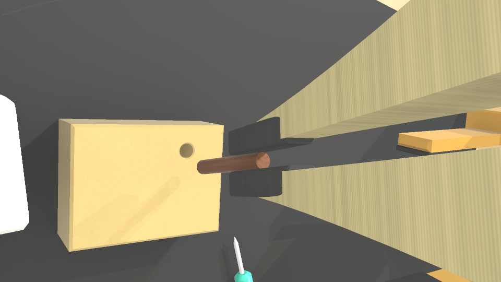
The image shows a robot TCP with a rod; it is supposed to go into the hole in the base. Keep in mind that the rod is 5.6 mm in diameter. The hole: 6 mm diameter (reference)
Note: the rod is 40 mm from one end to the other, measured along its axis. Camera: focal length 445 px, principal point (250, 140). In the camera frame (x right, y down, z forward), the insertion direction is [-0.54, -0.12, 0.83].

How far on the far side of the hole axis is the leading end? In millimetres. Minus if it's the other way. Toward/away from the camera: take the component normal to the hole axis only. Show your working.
Leading end at (203, 167), hole at (186, 151)
Gap along the axis ≈ 9.3 mm
Pushed straight in, it lands at (192, 163)
Its miss has a component of 9.6 px farther from the camera
Scale that way ≈ 2.19 px/mm
Offset = 9.6 / 2.19 = 4.4 mm
Final answer: 4.4
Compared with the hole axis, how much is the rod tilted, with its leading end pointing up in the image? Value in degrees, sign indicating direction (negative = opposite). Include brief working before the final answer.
Leading end at (203, 167)
30 mm back along its center line: (245, 162)
If it were straight, that would be at (243, 182)
The difference has a component of 19.3 px up in the image
At about 2.97 px/mm, that's 19.3 / 2.97 = 6.5 mm
Its tail end leans asin(6.5 / 30) = 13° that way, so its leading end points down in the image
Final answer: -13
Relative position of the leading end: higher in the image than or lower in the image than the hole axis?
lower
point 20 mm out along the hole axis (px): (210, 158)
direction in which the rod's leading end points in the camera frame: [-0.57, 0.10, 0.82]
